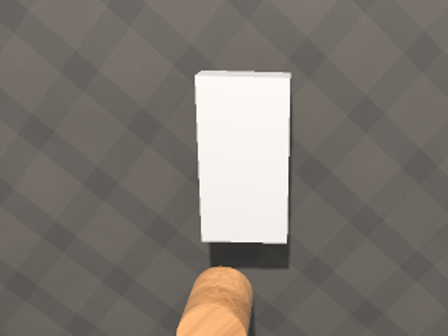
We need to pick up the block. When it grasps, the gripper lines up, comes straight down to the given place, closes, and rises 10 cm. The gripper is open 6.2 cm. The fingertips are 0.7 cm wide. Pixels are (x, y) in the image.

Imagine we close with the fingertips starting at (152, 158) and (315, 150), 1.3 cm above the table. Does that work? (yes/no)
yes
